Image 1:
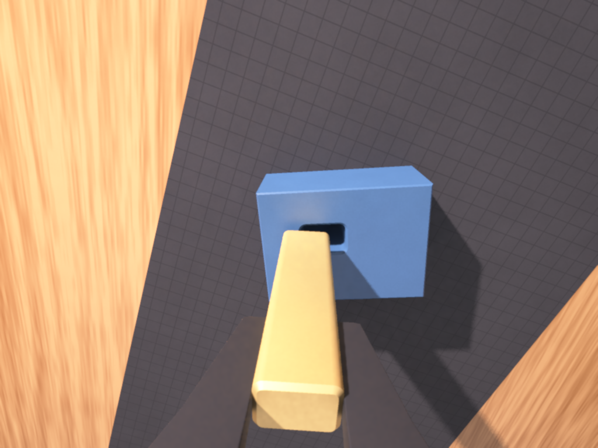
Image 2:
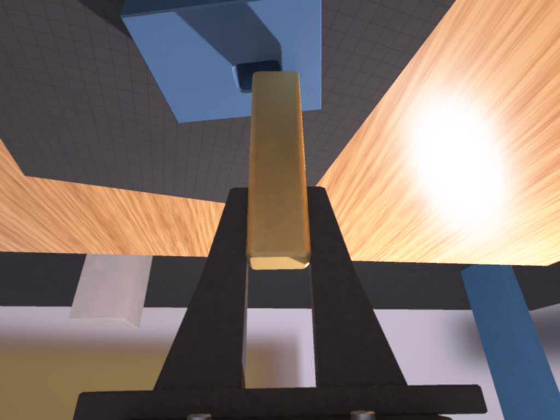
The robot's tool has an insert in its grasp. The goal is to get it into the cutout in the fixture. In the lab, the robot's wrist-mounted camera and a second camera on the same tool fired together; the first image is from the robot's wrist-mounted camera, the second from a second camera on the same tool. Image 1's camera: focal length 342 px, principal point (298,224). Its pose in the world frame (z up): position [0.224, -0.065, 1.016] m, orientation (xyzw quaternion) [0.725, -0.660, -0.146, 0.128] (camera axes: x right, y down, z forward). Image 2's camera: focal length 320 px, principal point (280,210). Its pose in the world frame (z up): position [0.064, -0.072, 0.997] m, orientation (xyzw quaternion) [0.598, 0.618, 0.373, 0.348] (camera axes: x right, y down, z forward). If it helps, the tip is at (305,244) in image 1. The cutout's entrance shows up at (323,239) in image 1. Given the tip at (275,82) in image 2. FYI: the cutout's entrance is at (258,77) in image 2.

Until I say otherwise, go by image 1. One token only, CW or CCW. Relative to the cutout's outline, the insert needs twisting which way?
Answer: CCW

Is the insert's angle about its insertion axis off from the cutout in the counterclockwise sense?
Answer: No.

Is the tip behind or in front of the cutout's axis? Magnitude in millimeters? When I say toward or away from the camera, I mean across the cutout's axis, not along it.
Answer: behind, 0.2 mm
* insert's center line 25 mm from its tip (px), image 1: (304,274)
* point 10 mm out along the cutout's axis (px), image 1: (323,249)
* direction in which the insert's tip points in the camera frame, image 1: [0.04, -0.38, 0.92]
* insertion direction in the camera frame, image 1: [0.04, -0.38, 0.92]
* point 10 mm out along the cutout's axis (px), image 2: (258,93)
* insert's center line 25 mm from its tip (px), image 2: (276,126)
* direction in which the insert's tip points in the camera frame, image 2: [-0.02, -0.88, 0.48]
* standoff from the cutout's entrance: 4.6 mm
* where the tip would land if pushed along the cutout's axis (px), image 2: (275,75)
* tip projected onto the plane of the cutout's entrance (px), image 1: (306,240)

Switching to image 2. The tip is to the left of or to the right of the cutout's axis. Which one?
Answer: right

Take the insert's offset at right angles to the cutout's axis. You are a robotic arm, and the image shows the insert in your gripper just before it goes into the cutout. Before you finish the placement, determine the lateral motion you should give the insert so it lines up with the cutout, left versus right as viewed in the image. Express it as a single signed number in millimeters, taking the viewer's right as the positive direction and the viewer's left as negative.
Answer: -7.6 mm
